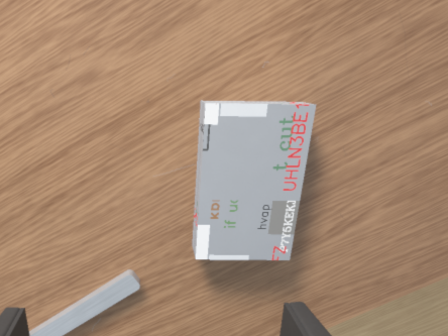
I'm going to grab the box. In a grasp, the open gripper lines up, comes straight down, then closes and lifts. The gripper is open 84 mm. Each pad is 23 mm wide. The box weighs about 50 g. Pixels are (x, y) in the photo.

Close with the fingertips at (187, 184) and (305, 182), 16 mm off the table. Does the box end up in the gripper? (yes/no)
yes
